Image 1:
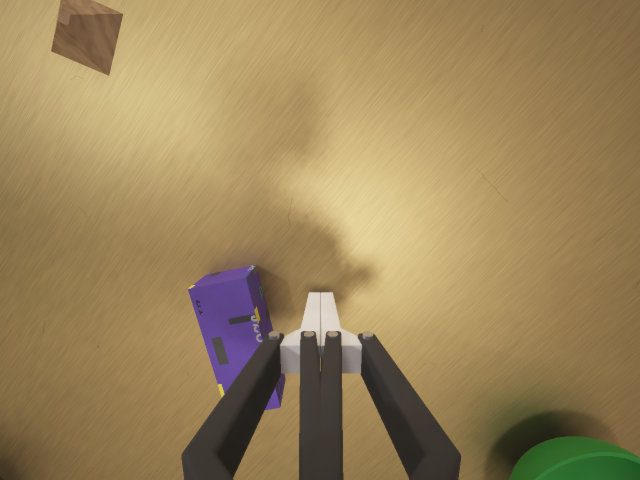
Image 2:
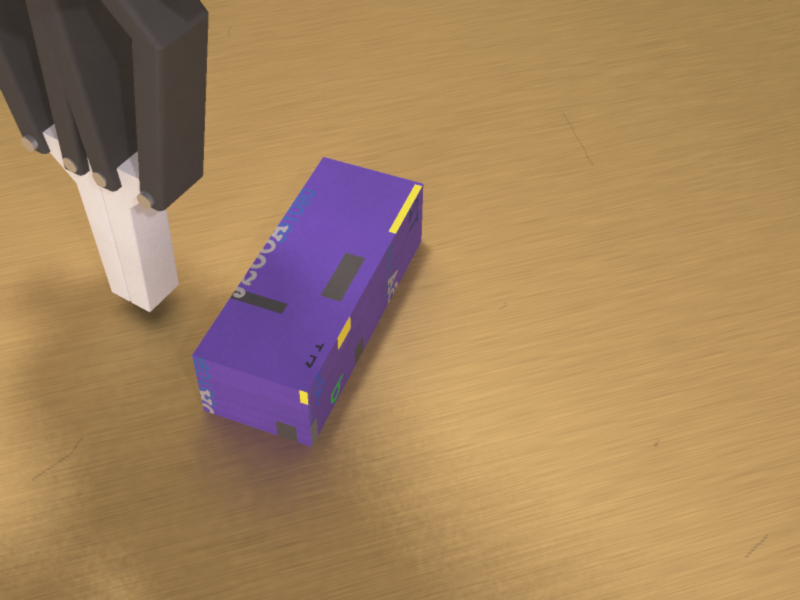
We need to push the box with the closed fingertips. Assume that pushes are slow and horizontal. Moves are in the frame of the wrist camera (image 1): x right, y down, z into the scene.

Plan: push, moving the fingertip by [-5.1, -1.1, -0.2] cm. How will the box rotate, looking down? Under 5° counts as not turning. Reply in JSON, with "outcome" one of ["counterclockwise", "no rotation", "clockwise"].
{"outcome": "counterclockwise"}

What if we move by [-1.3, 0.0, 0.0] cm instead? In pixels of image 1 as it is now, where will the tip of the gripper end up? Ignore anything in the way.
[299, 302]
